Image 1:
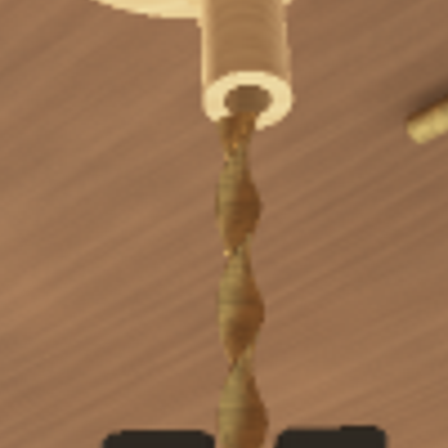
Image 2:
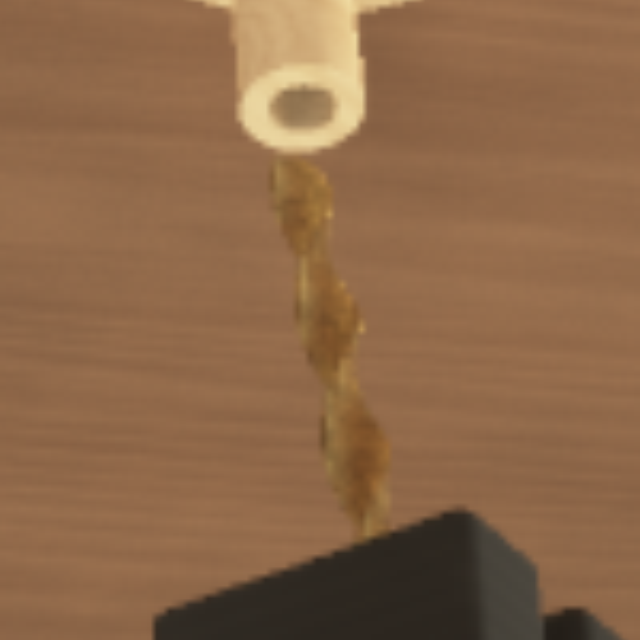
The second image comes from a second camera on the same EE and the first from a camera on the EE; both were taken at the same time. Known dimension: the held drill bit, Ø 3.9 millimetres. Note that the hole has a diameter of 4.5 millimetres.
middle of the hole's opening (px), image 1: (248, 100)
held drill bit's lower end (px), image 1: (237, 119)
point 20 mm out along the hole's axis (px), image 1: (260, 287)
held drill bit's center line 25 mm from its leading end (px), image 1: (242, 380)
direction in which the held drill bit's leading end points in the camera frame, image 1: [-0.01, -0.84, 0.54]
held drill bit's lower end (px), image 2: (296, 168)
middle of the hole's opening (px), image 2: (302, 108)
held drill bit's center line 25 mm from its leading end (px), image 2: (366, 494)
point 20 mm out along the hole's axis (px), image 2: (326, 364)
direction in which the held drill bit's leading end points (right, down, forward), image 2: [-0.18, -0.73, 0.66]
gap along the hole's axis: 3.4 mm
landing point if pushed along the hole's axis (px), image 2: (293, 129)
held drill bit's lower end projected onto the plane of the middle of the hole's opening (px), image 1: (235, 89)
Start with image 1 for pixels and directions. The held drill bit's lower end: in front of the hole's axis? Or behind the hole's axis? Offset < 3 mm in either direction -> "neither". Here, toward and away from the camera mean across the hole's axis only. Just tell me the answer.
neither
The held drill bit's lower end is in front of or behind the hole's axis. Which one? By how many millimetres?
in front, 1.6 mm
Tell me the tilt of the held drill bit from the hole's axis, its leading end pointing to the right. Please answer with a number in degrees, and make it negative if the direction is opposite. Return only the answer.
2
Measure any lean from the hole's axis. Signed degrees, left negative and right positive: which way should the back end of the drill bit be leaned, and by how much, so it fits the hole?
+2°
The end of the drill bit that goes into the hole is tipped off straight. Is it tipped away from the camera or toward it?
toward
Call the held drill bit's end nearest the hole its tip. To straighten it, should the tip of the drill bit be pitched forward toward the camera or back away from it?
The tip should be pitched back away from the camera.
